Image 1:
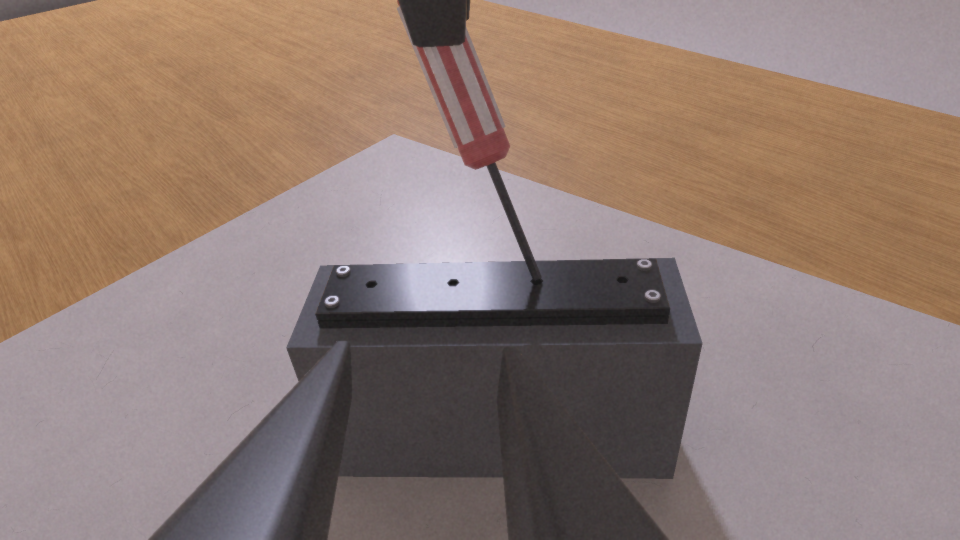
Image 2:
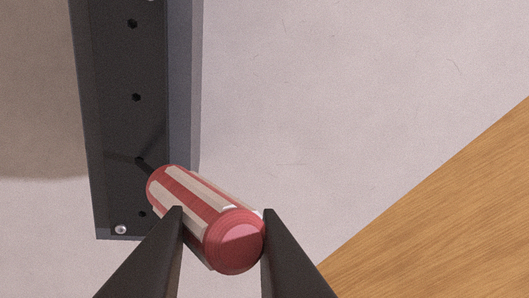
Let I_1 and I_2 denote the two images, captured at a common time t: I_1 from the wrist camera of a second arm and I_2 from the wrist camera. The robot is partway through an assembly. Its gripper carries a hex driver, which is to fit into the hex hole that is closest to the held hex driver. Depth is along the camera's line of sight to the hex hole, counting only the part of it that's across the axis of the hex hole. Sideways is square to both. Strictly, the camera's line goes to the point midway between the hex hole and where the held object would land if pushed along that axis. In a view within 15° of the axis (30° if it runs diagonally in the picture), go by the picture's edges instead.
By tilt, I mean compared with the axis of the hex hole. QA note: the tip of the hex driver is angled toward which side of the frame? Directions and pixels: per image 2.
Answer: Left
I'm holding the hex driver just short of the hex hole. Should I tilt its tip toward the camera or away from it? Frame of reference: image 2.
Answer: Toward the camera.
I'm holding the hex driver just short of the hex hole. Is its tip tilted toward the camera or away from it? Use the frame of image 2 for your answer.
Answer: Away from the camera.
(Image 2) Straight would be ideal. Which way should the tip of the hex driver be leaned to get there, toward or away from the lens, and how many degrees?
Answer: Toward the lens, 28°
